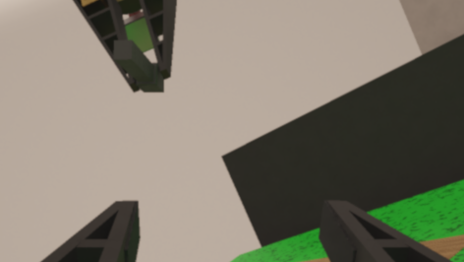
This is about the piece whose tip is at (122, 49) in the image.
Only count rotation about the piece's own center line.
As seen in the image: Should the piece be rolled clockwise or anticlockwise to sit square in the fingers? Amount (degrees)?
22° anticlockwise
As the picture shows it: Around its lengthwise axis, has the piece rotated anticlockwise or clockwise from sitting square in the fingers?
clockwise
